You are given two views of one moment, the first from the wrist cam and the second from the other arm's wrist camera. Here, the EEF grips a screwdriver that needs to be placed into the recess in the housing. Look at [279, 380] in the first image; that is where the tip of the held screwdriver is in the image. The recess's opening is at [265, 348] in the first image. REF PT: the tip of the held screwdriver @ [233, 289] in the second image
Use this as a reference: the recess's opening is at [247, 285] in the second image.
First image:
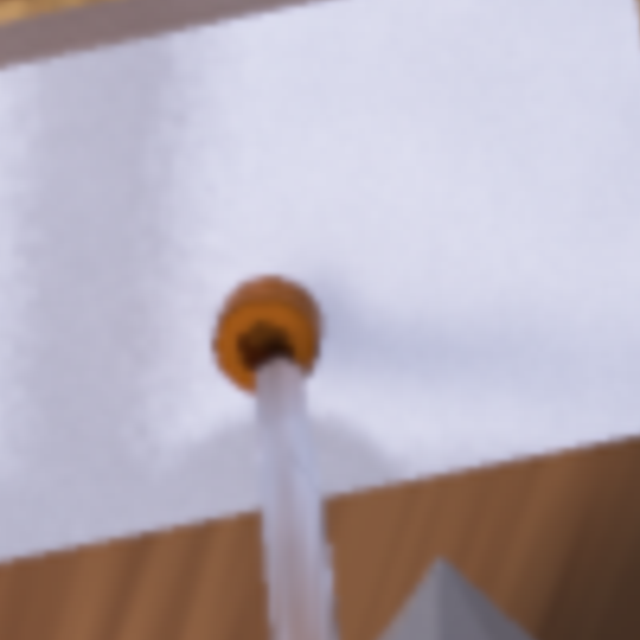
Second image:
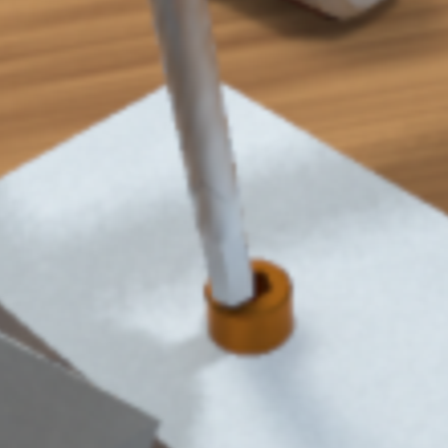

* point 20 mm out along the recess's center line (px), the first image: [244, 446]
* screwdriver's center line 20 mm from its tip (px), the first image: [292, 513]
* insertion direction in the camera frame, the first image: [0.00, -0.29, 0.96]
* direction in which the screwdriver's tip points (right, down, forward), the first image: [-0.12, -0.41, 0.90]
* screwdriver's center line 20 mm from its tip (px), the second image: [206, 150]
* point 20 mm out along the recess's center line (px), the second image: [234, 123]
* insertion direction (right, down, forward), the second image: [0.07, 0.79, 0.61]
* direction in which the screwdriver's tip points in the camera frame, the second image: [0.13, 0.67, 0.73]
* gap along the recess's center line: 1.5 mm
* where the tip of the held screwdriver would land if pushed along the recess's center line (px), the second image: [234, 300]
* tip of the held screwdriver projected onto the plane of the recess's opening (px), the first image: [280, 373]
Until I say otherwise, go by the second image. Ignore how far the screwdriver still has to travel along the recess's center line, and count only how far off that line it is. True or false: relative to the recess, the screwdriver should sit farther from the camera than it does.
True
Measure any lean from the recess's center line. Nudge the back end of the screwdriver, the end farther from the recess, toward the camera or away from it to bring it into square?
Away from it
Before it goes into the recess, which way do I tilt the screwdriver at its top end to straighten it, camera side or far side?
Far side
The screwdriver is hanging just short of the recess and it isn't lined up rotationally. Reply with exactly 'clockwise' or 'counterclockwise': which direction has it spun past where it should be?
clockwise
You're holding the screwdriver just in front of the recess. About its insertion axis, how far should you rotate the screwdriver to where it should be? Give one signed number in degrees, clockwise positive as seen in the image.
-12.1°
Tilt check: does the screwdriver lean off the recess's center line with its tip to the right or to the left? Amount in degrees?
3.5° right
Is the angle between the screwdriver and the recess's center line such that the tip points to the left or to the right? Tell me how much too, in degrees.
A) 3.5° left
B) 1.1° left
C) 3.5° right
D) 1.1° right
C
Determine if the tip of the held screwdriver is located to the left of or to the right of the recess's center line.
left
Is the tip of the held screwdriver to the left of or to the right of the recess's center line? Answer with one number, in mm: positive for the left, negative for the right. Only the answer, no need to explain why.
1.4
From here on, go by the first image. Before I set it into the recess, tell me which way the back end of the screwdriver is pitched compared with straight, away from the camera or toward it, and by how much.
Away from the camera by 5.9°
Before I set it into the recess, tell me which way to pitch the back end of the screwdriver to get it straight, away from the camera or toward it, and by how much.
Toward the camera by 5.9°
